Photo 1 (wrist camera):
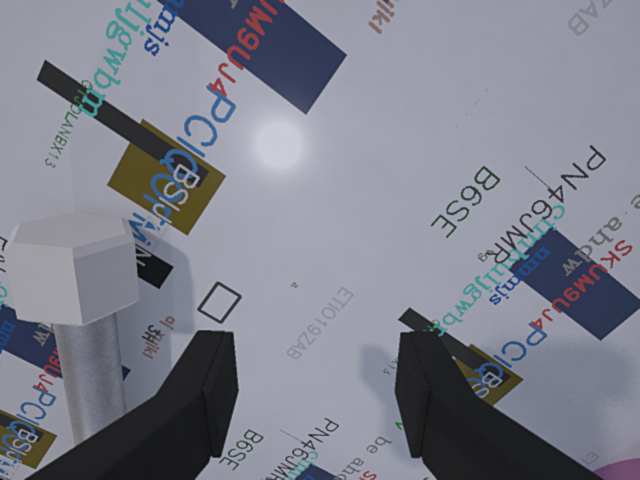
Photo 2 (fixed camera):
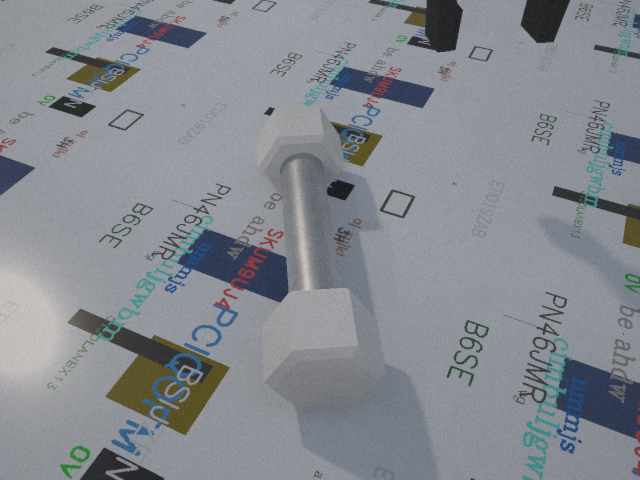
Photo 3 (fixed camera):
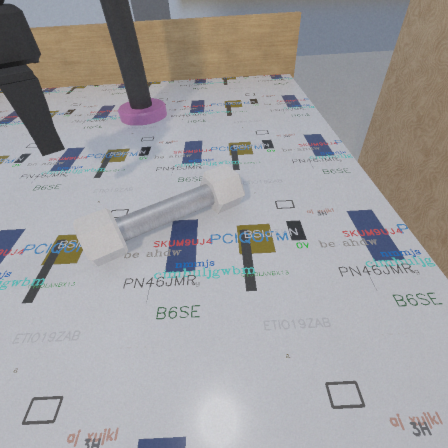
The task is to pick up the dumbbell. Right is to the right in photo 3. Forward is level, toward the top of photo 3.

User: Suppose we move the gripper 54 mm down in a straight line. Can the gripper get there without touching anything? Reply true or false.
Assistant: true
